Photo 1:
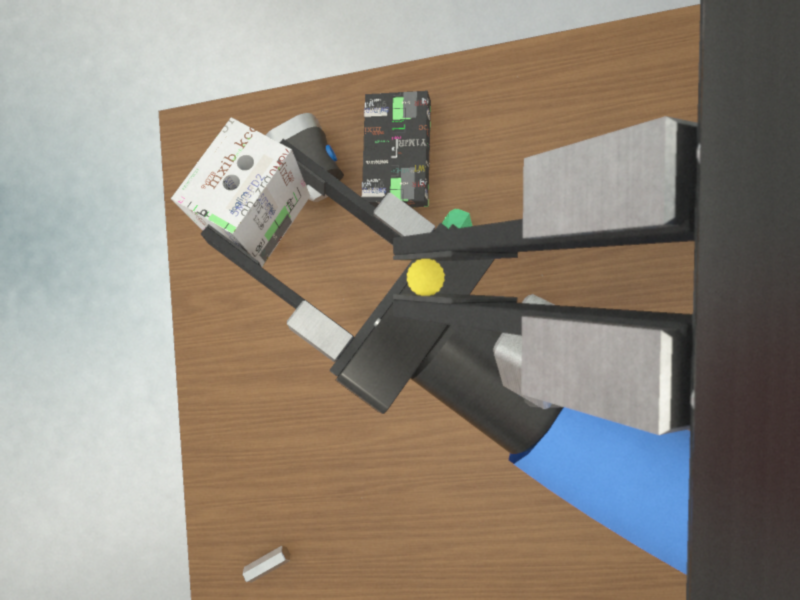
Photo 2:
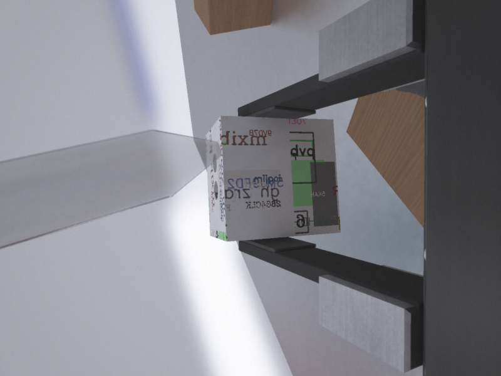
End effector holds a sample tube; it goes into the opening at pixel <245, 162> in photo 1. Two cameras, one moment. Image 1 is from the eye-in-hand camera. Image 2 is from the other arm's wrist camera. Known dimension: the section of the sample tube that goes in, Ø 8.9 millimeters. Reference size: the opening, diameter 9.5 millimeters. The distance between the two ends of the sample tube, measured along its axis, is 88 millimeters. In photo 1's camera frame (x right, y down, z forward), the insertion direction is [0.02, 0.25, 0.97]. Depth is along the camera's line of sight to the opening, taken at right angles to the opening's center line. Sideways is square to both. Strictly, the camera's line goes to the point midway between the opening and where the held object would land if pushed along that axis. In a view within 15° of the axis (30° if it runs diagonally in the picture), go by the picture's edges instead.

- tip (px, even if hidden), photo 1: (423, 277)
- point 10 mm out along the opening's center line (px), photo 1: (239, 153)
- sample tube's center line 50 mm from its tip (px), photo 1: (424, 277)
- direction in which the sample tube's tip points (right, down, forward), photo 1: [0.04, -0.04, 1.00]
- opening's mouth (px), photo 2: (214, 163)
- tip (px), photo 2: (217, 149)
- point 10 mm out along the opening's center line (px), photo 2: (194, 163)
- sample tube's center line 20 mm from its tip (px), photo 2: (58, 190)
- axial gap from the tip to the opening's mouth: 23.4 mm
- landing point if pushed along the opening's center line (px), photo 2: (362, 149)
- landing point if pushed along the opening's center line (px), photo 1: (422, 291)
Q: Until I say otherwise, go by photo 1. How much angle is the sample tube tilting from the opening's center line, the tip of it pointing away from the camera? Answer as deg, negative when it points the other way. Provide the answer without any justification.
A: 16
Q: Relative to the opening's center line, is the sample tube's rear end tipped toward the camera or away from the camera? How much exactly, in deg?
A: toward, 16 degrees
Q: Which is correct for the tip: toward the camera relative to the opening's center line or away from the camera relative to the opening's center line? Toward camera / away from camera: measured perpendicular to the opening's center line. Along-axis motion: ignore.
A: toward
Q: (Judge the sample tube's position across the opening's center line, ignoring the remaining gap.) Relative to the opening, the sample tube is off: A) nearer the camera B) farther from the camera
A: A
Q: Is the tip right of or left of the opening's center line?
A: right
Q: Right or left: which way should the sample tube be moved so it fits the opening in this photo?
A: left
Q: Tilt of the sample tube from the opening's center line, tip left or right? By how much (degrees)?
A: right, 7 degrees
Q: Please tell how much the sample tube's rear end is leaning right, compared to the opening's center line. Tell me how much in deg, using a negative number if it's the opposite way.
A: -7
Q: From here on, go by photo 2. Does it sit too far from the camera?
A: No.
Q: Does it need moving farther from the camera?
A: Yes.
